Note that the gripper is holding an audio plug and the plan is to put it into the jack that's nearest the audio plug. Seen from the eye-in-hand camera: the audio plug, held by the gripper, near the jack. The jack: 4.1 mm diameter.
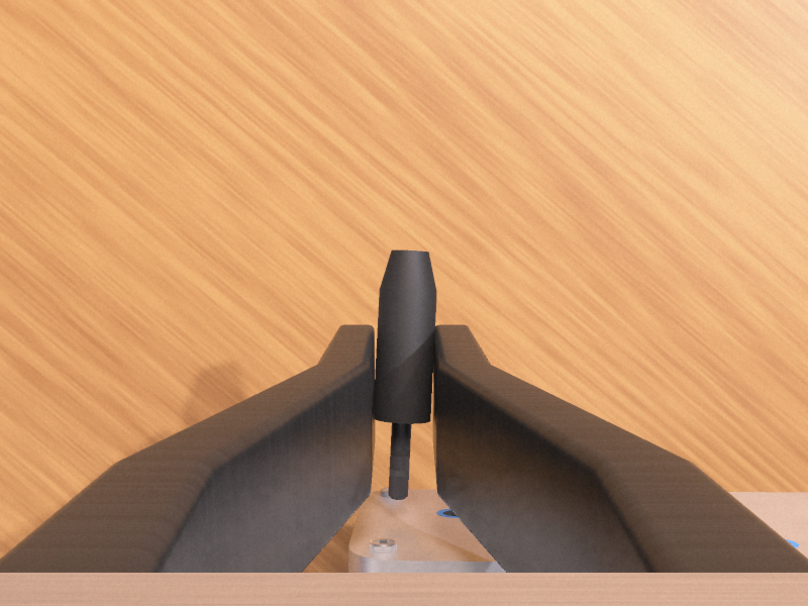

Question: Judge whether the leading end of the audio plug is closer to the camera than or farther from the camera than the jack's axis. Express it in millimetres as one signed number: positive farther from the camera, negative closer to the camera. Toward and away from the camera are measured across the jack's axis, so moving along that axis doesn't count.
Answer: -3.9
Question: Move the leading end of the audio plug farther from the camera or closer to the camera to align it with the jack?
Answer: Farther
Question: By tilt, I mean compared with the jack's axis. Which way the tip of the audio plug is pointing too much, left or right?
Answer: It points too much to the left.
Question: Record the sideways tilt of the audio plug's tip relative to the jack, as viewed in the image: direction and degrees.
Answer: Left, 3°
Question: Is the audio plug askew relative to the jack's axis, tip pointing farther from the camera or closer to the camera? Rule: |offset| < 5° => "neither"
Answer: neither
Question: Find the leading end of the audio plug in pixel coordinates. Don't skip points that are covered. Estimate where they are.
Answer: [397, 498]
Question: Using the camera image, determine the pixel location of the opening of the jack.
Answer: [454, 513]
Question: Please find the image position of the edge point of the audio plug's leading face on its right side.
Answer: [404, 498]
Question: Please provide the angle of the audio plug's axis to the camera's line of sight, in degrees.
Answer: 77°
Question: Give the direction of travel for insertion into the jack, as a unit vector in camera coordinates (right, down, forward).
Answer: [0.00, 1.00, 0.01]
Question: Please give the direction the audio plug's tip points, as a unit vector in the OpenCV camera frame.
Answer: [-0.05, 1.00, 0.01]
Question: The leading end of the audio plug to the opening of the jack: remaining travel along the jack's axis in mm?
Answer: 3.6 mm
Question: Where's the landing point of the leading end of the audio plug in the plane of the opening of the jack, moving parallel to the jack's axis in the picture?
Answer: [397, 518]
